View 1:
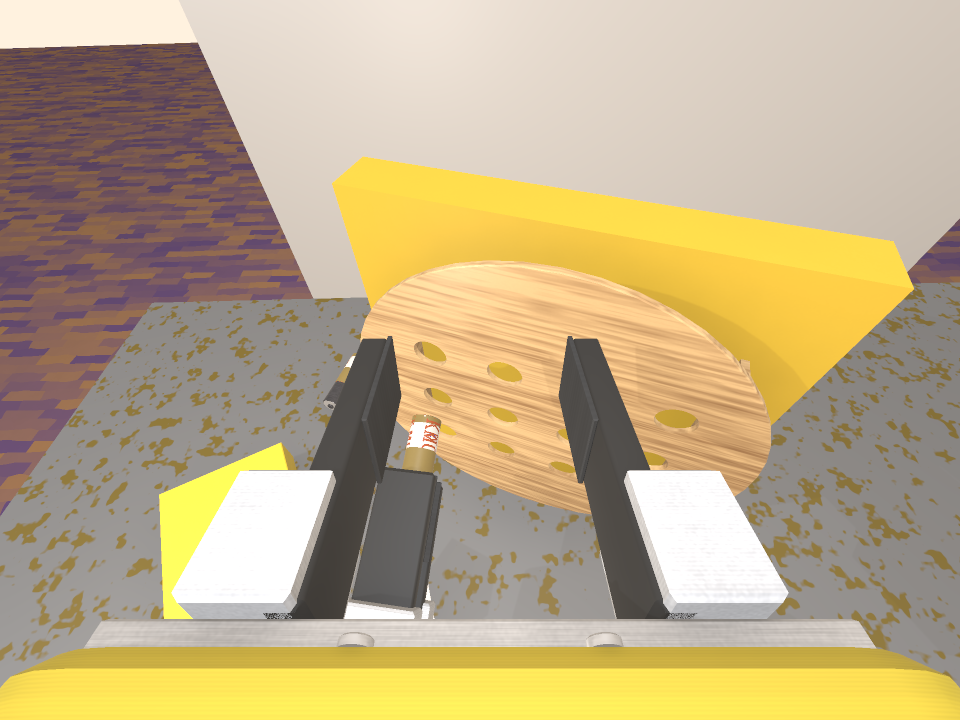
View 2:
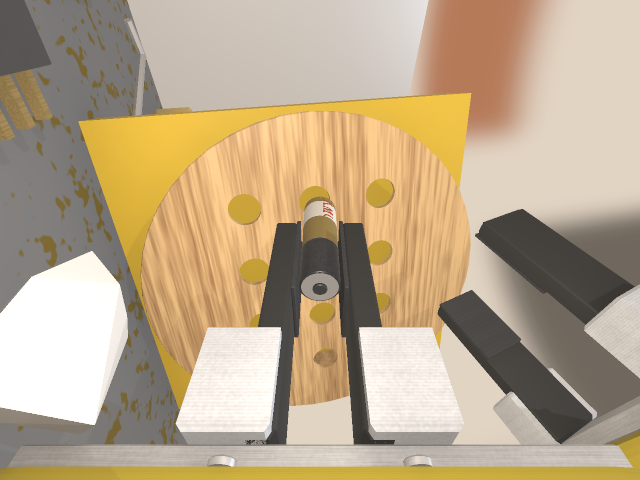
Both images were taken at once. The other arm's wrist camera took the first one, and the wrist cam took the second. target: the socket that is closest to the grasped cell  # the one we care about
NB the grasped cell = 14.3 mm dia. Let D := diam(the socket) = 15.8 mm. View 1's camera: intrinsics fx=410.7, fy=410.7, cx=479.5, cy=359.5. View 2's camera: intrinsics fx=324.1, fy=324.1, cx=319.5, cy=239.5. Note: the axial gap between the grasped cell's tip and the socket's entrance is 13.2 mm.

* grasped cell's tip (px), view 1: (427, 418)
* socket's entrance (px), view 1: (437, 397)
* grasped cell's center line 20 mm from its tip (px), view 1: (419, 459)
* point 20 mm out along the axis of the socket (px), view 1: (421, 430)
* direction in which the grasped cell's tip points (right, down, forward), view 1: [0.12, -0.89, 0.44]
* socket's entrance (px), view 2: (314, 201)
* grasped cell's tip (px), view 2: (319, 209)
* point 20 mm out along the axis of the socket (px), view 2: (323, 214)
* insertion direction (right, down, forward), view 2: [-0.20, -0.40, 0.89]
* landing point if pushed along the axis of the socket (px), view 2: (314, 201)
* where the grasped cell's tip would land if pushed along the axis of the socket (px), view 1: (437, 397)
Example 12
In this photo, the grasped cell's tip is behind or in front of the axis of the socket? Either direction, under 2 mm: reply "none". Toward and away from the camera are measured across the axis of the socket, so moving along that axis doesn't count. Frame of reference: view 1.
none
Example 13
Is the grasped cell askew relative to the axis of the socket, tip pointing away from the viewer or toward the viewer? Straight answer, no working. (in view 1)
toward
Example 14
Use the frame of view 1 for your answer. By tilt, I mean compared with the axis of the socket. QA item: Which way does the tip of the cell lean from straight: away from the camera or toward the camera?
The tip leans 7° toward the camera.
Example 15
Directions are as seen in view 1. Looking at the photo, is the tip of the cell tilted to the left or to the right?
To the left.
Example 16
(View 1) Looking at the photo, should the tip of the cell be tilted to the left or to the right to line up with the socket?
To the right.
